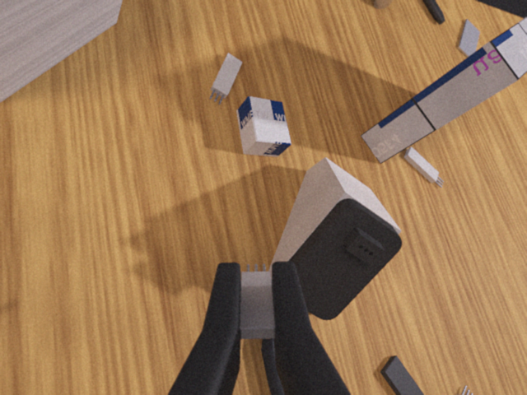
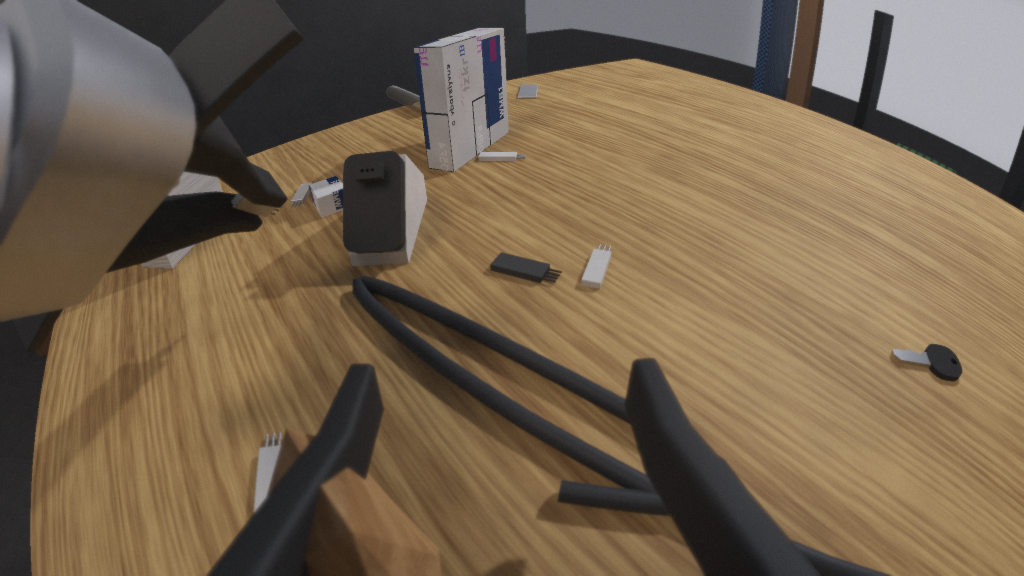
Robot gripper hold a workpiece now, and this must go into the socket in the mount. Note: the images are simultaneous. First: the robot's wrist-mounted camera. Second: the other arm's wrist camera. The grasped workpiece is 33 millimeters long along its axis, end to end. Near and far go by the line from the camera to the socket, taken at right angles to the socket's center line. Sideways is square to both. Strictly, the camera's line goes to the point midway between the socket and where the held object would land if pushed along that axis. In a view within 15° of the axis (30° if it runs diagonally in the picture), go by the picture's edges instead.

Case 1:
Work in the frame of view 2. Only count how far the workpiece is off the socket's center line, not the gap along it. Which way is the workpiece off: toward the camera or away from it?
Away from the camera, 23 mm.
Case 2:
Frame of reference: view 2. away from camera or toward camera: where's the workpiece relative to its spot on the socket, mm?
away from camera, 23 mm
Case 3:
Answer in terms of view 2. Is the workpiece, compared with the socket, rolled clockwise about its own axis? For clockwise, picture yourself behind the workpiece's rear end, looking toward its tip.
No
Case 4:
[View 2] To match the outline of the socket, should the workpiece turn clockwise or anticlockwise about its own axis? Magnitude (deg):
Clockwise, 36°
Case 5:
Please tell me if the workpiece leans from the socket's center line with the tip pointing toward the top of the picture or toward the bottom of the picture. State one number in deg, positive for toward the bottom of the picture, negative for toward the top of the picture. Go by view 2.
+1
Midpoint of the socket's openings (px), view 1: (366, 250)
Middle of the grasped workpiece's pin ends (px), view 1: (255, 265)
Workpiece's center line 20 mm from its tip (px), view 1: (256, 302)
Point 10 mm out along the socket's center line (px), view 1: (373, 265)
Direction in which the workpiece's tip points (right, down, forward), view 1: [-0.03, -0.36, 0.93]
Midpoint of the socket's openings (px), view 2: (367, 170)
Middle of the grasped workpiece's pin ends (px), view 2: (278, 210)
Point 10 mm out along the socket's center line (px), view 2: (360, 165)
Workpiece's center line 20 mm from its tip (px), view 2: (255, 202)
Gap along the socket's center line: 19 mm
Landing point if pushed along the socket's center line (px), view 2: (296, 216)
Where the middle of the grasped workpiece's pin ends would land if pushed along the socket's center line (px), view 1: (255, 237)
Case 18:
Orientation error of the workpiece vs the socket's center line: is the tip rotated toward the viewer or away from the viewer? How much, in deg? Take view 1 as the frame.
Away, 1°
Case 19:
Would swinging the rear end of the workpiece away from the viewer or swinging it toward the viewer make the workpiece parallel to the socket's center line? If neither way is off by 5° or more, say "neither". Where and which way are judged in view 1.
neither
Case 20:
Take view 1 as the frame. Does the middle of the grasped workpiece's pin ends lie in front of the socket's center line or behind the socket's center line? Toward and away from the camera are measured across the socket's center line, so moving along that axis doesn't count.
In front
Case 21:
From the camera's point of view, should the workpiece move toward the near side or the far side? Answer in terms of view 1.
Toward the far side.
